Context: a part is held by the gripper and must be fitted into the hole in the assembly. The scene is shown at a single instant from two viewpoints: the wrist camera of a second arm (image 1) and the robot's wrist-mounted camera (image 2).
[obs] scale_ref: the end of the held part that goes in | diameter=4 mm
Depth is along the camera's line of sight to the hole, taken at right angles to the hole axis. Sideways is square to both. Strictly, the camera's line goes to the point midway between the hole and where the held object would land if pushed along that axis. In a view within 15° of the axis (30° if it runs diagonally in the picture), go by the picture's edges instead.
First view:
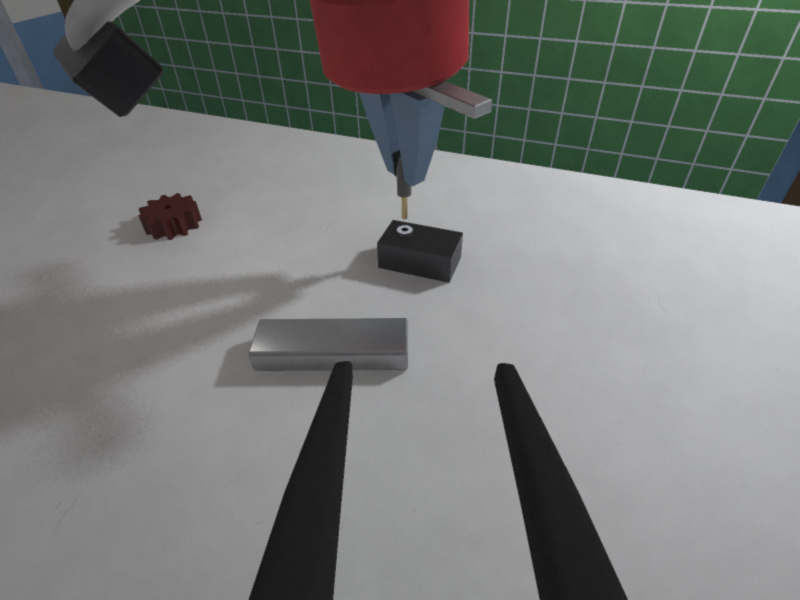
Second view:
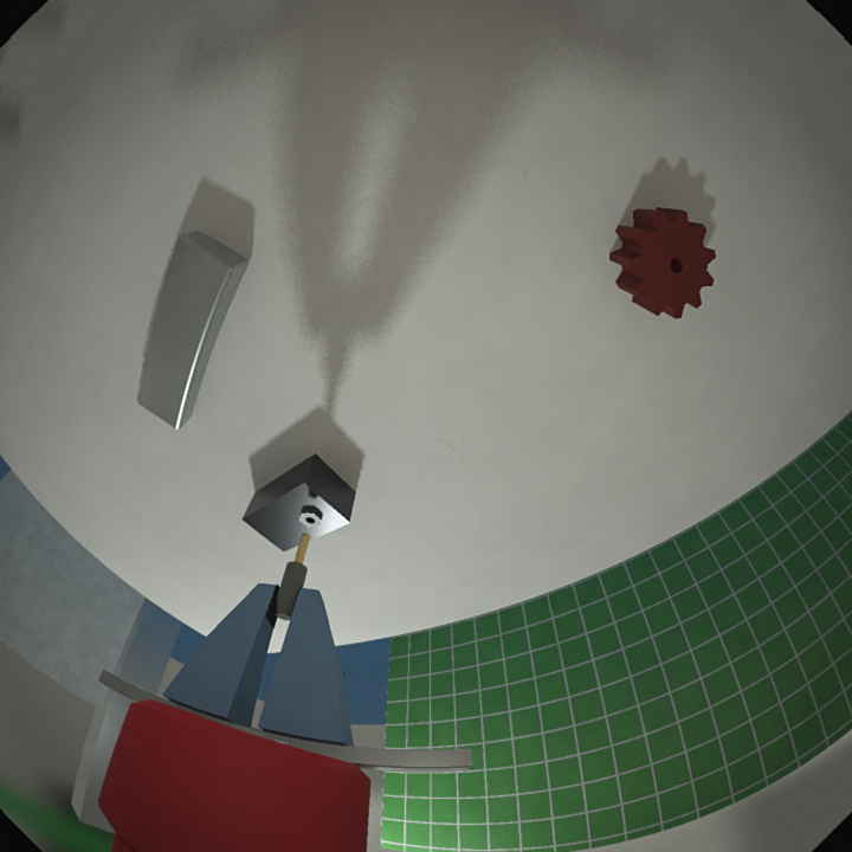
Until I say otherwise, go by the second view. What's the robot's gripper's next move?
It's lined up and straight, so guide it straight in.
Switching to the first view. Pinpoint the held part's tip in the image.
x=404, y=218
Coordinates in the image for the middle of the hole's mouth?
x=404, y=229
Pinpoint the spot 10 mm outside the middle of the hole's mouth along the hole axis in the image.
x=404, y=216
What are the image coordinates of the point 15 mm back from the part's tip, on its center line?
x=404, y=198
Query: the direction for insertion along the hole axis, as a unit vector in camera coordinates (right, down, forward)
[0.02, 0.75, 0.66]
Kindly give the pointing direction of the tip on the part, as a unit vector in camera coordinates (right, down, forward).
[0.02, 0.75, 0.66]
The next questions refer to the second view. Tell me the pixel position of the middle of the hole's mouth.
x=310, y=520
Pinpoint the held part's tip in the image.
x=306, y=534
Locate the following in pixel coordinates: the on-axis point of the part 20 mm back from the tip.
x=295, y=571
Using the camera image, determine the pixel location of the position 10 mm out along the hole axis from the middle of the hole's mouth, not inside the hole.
x=305, y=537
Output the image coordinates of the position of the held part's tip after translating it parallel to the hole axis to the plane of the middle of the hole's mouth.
x=310, y=520
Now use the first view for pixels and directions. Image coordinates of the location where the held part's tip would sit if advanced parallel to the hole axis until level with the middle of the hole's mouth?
x=404, y=229
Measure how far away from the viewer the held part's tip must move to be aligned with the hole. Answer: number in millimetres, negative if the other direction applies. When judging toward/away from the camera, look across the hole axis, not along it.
-0.2
